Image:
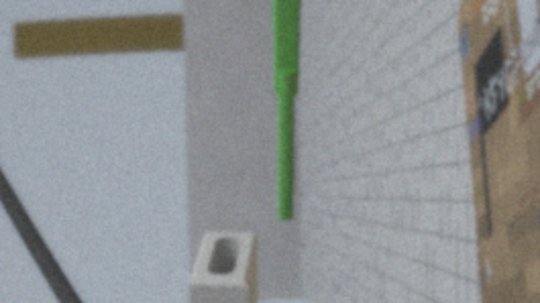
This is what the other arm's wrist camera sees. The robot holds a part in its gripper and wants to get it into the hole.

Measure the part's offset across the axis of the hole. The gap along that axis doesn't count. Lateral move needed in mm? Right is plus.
-6.9 mm
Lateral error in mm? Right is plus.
6.9 mm
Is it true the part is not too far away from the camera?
No
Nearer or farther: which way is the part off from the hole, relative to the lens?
Farther
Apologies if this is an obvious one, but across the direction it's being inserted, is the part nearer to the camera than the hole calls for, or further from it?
further
